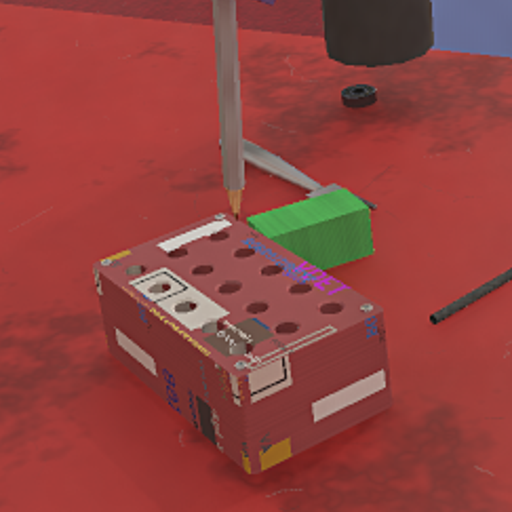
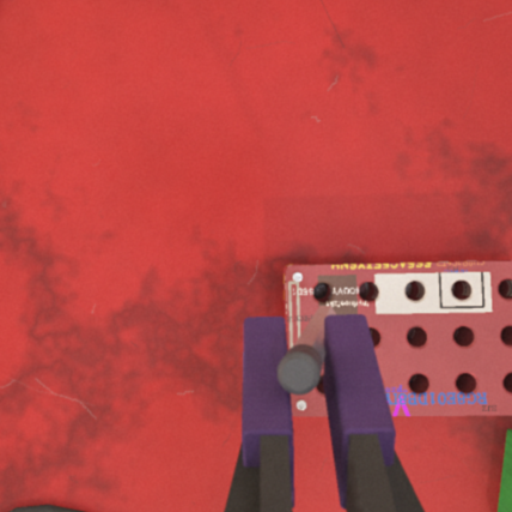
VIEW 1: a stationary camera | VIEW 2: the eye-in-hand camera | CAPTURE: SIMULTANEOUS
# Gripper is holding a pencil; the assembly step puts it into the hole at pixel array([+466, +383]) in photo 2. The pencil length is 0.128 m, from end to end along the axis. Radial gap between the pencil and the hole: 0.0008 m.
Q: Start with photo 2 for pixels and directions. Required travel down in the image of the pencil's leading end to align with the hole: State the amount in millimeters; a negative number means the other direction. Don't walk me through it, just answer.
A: 37.7
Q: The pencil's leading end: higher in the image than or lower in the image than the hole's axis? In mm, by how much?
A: higher, 37.7 mm
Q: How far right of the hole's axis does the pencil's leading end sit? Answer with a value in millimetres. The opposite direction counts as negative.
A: -69.2
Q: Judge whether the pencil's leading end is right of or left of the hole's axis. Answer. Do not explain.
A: left
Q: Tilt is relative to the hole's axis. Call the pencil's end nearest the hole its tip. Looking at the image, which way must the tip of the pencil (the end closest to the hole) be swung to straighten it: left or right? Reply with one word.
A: left
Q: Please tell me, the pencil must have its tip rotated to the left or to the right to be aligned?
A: To the left.
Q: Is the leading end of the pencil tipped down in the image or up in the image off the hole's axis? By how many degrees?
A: up, 0.4°
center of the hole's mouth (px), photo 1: (243, 251)
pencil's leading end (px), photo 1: (236, 220)
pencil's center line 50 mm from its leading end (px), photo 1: (229, 104)
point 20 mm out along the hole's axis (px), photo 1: (238, 211)
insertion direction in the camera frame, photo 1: [0.14, 0.93, 0.35]
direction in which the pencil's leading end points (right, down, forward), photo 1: [0.07, 0.88, 0.46]
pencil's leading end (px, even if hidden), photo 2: (327, 311)
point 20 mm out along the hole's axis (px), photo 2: (481, 393)
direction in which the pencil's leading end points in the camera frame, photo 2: [0.20, 0.06, 0.98]
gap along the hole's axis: 55.5 mm
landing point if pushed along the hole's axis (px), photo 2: (316, 301)
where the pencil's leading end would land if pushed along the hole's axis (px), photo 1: (254, 346)
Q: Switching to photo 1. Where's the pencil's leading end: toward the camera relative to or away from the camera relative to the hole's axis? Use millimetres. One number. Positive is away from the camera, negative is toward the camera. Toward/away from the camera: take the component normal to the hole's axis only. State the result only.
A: -78.8
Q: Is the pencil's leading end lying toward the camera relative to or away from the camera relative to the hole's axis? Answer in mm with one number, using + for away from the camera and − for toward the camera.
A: -78.8
